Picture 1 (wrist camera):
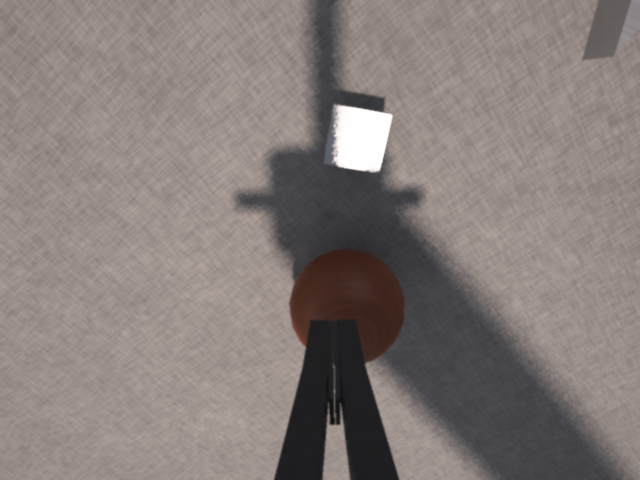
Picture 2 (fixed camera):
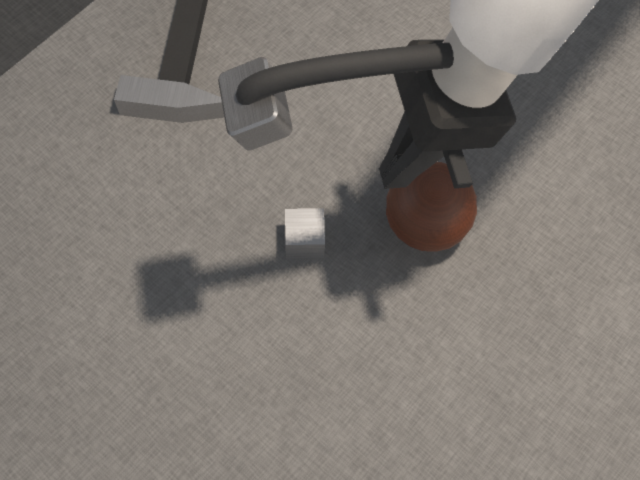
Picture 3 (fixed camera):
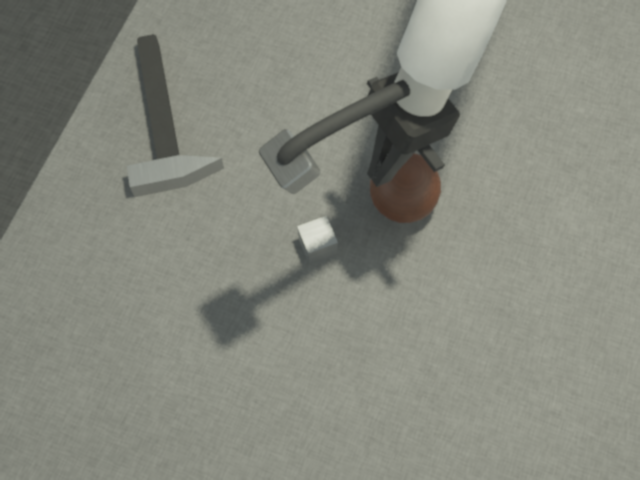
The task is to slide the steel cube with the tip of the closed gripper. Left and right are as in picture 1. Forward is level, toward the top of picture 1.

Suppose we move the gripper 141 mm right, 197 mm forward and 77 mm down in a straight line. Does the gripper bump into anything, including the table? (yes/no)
no
